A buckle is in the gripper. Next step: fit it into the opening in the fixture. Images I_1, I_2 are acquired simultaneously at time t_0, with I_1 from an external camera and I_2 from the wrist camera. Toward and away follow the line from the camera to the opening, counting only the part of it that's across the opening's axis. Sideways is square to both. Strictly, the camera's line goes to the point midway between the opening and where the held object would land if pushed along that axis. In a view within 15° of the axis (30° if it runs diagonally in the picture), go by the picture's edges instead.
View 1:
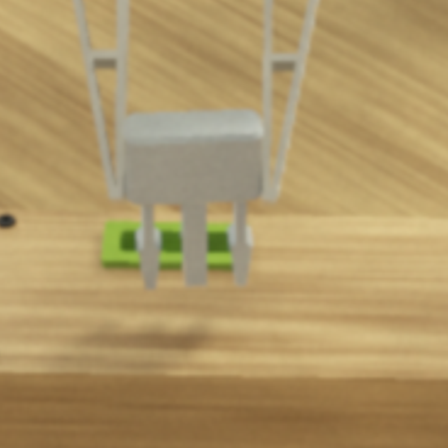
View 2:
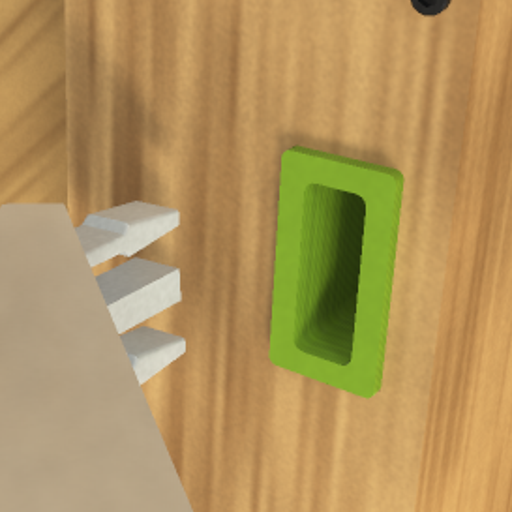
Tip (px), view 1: (194, 276)
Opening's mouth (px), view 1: (176, 241)
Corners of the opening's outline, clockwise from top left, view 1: (120, 229), (233, 231), (232, 253), (118, 251)
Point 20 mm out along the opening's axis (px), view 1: (176, 162)
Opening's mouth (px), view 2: (328, 276)
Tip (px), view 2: (160, 277)
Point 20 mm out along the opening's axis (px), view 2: (243, 335)
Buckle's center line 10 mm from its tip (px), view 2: (112, 302)
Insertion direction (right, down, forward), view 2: [0.65, -0.33, 0.69]
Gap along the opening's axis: 6.0 mm
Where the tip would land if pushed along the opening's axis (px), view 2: (185, 262)
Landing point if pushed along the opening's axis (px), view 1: (194, 300)

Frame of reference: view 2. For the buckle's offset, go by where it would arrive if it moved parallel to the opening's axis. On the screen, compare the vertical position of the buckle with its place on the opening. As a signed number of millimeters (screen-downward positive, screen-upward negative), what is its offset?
-11.9 mm

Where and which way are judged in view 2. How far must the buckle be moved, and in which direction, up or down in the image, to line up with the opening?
11.9 mm down

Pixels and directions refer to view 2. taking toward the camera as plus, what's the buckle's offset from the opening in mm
-19.2 mm

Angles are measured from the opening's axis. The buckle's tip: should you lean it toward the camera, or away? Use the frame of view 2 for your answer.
away

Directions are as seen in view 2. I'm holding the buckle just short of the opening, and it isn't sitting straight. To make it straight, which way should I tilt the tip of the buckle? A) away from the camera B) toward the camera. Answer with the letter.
A

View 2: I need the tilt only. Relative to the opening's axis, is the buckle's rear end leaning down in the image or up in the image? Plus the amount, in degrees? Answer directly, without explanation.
Up, 2°

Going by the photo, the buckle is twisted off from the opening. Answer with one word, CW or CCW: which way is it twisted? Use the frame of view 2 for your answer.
CCW

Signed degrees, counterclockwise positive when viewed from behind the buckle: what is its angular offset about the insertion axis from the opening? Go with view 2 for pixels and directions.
+5

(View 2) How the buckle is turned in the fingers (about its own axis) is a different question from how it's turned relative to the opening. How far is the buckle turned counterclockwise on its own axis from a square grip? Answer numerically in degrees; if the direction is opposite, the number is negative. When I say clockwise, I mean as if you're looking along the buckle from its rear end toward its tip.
5

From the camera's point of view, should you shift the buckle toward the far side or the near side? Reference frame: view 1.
The far side

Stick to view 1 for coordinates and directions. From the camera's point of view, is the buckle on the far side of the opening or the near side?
The near side

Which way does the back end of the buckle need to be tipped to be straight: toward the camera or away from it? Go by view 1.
The back end needs to be tipped away from the camera.

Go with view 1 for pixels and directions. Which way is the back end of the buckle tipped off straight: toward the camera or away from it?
The back end is tipped toward the camera.

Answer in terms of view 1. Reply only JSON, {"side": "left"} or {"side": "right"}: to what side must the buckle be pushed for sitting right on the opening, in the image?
{"side": "left"}

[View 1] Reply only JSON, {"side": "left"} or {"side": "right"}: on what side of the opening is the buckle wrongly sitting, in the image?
{"side": "right"}
